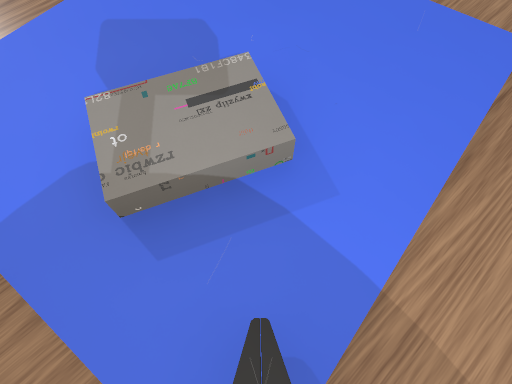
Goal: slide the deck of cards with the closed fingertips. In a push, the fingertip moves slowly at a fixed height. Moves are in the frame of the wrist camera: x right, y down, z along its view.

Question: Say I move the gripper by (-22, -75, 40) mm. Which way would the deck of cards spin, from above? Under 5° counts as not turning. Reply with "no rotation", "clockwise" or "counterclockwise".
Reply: counterclockwise
